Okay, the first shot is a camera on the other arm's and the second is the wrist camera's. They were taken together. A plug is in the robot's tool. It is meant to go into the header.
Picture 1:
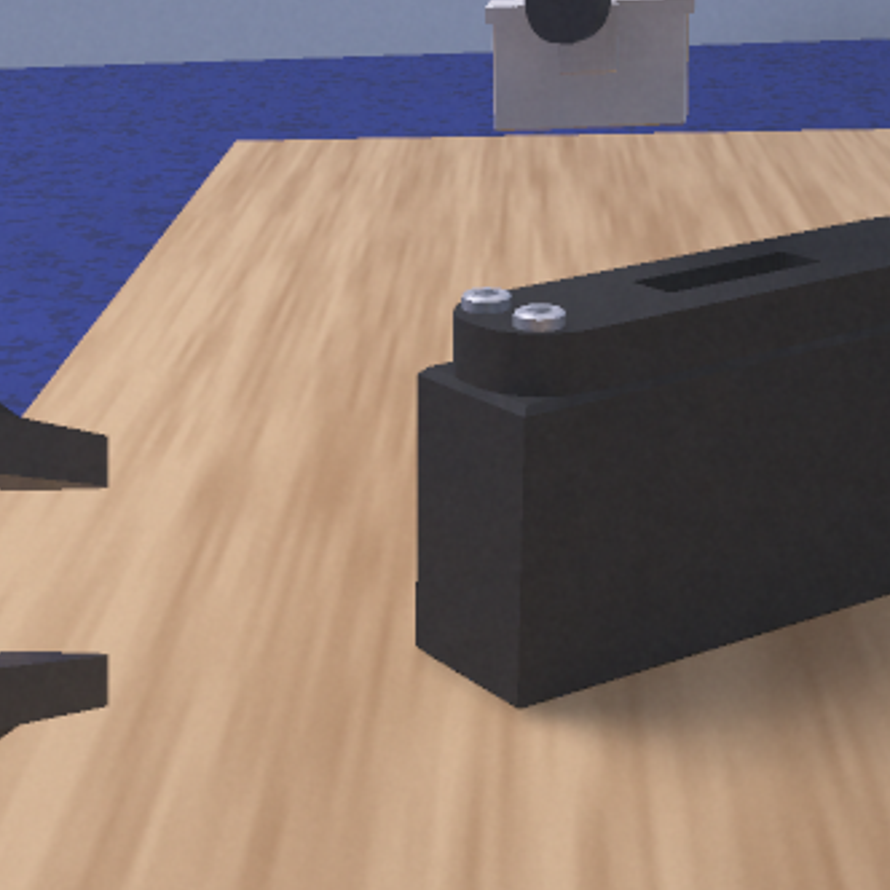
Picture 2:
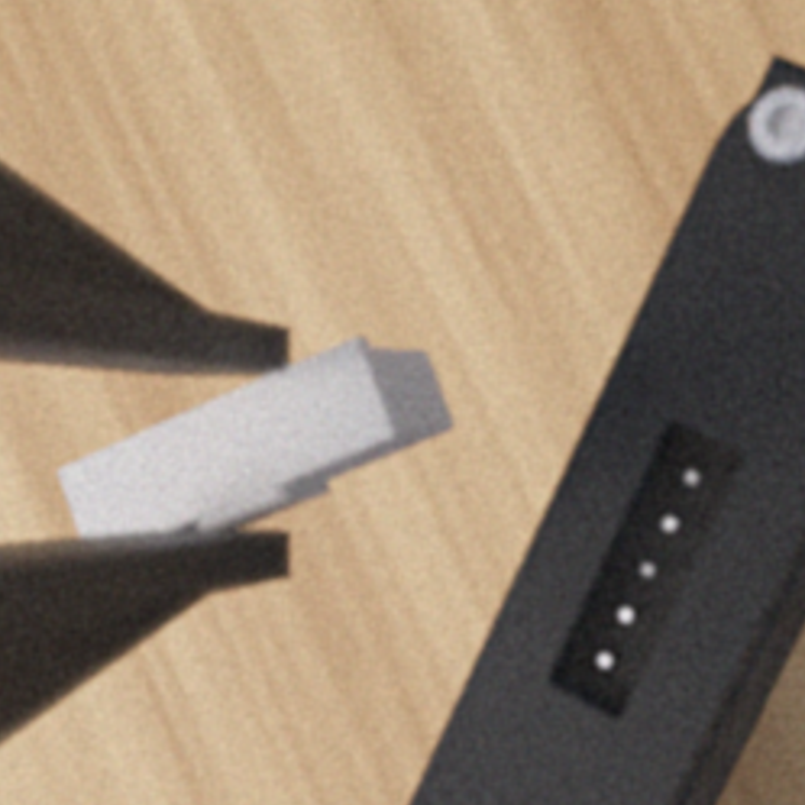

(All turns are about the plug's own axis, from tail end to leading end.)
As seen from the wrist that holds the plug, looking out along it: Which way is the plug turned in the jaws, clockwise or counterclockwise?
counterclockwise
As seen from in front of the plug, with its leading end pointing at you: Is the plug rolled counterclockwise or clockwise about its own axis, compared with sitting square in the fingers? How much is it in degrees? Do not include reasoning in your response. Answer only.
clockwise, 21°
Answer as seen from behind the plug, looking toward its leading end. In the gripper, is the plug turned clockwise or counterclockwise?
counterclockwise
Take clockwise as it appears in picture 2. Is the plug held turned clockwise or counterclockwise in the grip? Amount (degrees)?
counterclockwise, 21°
